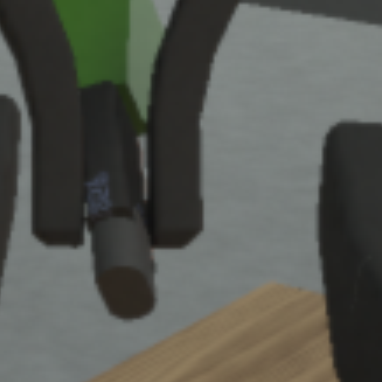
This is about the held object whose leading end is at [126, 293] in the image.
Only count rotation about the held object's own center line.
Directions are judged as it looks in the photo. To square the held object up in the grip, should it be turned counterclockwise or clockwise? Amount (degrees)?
Clockwise, 21°
